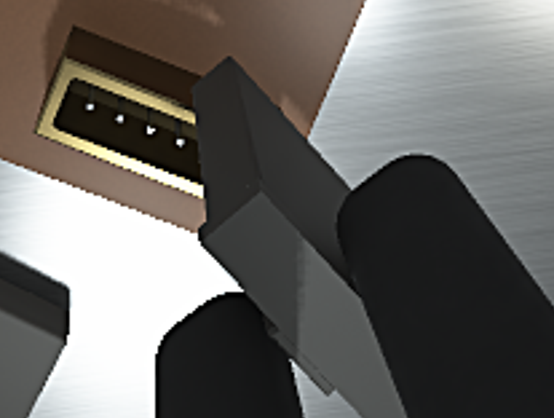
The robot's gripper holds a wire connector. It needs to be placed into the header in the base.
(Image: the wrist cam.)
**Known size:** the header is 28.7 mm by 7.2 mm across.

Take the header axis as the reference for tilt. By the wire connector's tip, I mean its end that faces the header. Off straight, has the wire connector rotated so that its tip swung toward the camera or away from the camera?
Toward the camera
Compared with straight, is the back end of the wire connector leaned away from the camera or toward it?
Away from the camera
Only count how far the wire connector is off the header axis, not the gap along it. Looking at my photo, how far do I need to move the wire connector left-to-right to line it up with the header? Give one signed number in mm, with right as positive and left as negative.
-14.3 mm
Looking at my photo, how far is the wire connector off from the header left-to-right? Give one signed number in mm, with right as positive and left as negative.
+14.3 mm
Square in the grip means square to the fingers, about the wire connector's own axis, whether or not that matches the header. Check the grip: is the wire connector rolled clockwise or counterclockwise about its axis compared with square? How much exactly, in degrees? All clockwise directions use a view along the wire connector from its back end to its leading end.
counterclockwise, 4 degrees
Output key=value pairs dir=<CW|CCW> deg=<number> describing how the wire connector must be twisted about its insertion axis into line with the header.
dir=CCW deg=26
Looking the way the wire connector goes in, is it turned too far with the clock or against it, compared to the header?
With it
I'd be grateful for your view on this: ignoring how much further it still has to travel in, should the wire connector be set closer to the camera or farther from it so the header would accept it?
closer
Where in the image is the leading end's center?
(281, 150)
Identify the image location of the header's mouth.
(165, 142)
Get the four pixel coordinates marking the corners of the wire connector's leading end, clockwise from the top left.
(189, 87), (229, 53), (372, 211), (332, 244)
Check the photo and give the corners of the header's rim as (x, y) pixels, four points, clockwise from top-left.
(71, 75), (279, 157), (257, 208), (50, 127)
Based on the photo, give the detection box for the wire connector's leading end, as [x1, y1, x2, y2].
[189, 53, 372, 244]
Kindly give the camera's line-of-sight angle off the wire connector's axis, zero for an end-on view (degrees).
32 degrees
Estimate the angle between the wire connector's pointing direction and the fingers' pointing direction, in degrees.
3 degrees
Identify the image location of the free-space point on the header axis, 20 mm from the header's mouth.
(170, 241)
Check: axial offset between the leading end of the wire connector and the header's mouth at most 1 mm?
yes
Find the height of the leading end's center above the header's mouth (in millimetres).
0.7 mm
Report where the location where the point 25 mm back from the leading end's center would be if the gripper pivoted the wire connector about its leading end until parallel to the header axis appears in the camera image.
(327, 285)
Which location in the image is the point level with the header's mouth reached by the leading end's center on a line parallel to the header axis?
(280, 147)
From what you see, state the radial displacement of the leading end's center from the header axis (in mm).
14.8 mm
